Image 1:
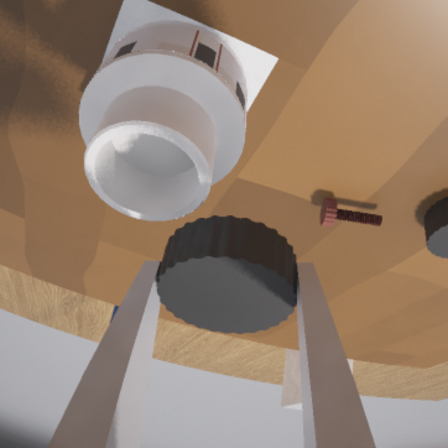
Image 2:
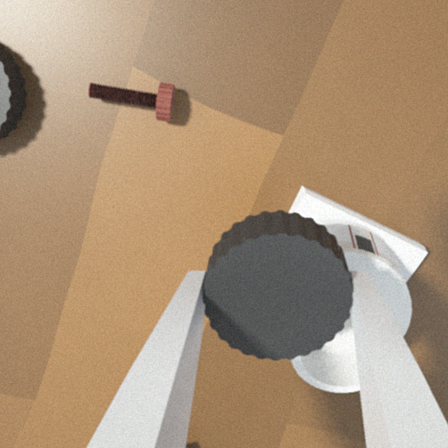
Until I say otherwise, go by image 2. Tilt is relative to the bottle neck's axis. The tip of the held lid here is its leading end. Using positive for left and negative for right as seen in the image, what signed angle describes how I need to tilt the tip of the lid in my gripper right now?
-3°
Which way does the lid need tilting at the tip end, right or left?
Right
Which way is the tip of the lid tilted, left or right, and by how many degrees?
Left, 3 degrees
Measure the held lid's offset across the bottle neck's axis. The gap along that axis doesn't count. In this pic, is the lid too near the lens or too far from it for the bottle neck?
Too near
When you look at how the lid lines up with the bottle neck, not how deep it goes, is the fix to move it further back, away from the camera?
Yes
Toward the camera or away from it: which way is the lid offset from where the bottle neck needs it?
Toward
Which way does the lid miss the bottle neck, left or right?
left
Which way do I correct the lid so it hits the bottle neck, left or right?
right
